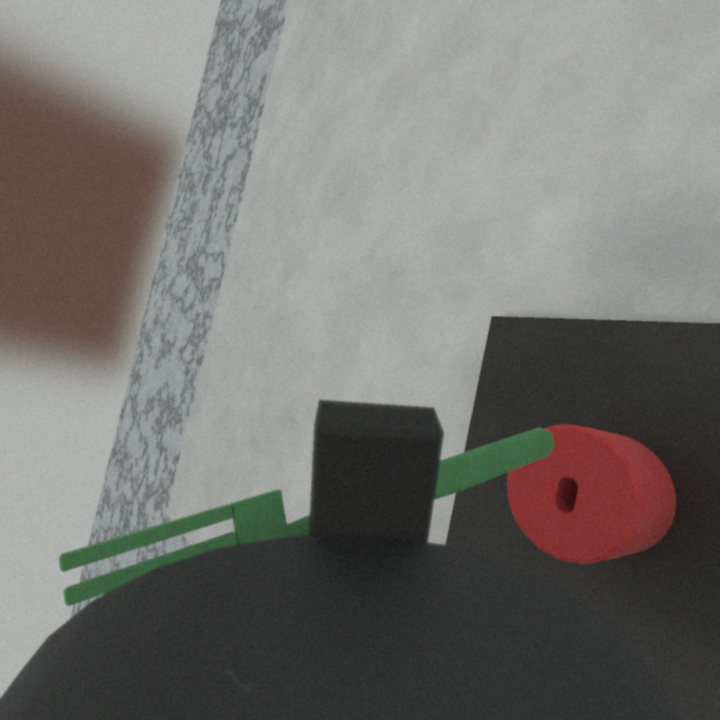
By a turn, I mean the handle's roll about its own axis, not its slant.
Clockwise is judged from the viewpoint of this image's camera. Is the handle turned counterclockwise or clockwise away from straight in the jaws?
counterclockwise
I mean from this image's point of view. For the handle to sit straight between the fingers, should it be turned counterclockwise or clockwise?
clockwise
